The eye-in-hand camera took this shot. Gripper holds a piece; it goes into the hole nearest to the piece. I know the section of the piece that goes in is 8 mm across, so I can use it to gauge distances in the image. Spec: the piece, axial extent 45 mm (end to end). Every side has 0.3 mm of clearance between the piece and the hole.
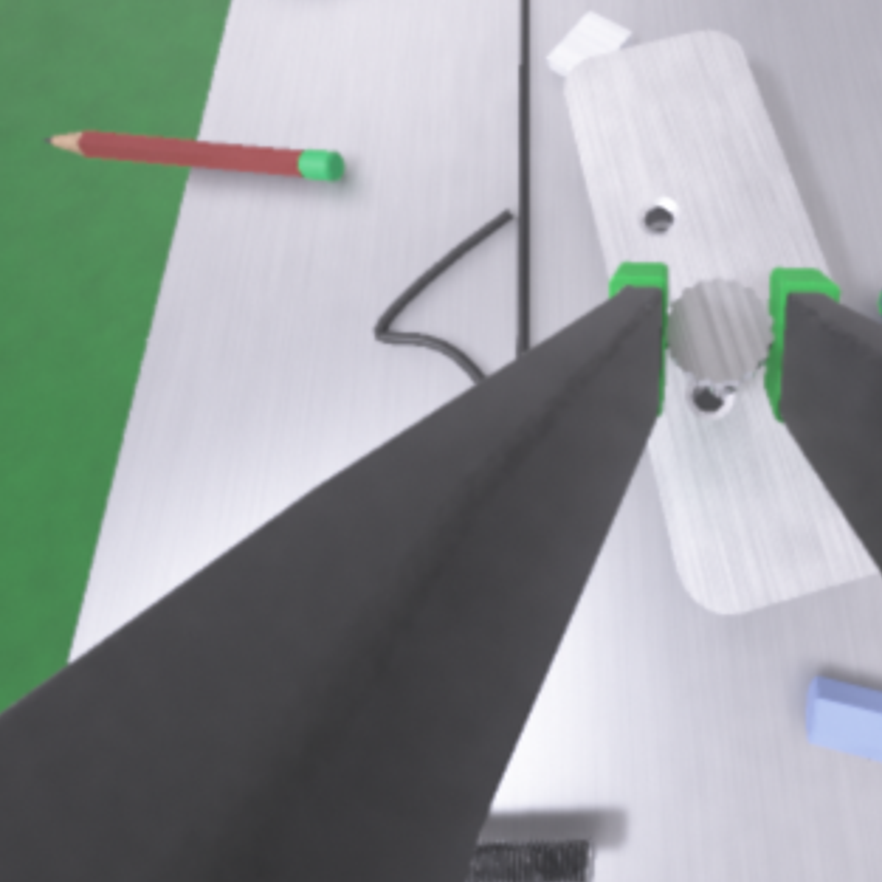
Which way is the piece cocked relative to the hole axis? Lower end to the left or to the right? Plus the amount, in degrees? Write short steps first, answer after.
Lower end at (722, 380)
30 mm back along its center line: (720, 349)
If it were straight, that would be at (728, 348)
The difference has a component of 8.0 px to the left
At about 5.12 px/mm, that's 8.0 / 5.12 = 1.6 mm
Its top leans asin(1.6 / 30) = 3° that way, so its lower end points to the right
Final answer: Right, 3 degrees
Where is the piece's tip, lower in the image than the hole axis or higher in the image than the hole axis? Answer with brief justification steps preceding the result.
Lower end at (722, 380), hole at (709, 394)
Gap along the axis ≈ 7.2 mm
Pushed straight in, it lands at (721, 386)
Its miss has a component of 8.4 px toward the top of the picture
Scale that way ≈ 4.05 px/mm
Offset = 8.4 / 4.05 = 2.1 mm
Final answer: Higher
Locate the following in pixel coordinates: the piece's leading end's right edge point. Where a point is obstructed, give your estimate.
(739, 380)
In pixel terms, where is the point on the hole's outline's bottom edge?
(709, 412)
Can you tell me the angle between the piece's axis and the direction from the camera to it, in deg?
11 degrees
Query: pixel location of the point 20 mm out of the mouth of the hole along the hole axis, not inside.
(710, 378)
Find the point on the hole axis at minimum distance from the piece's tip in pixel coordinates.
(709, 389)
